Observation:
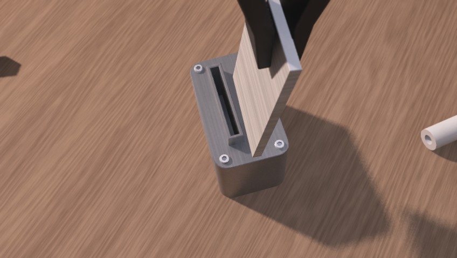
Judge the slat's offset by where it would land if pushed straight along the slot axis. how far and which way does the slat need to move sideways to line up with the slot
10.5 mm left

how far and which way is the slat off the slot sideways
10.5 mm right

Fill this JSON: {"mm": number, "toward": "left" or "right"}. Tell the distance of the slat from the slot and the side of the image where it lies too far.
{"mm": 10.5, "toward": "right"}

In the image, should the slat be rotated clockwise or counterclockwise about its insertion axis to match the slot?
counterclockwise

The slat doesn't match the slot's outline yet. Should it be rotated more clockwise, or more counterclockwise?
It should be rotated more counterclockwise.

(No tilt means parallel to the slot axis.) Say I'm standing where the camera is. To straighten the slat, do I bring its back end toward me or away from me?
Away

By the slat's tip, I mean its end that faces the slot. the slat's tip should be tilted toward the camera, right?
yes

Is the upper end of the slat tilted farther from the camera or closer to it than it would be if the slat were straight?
closer

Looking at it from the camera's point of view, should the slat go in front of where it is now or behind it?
behind

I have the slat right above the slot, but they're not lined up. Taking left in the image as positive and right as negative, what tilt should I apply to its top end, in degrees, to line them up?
9°

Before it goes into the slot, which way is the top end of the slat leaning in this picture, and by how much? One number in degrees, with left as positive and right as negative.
-9°

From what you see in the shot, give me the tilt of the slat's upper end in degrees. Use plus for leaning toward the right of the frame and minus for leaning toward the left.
9°
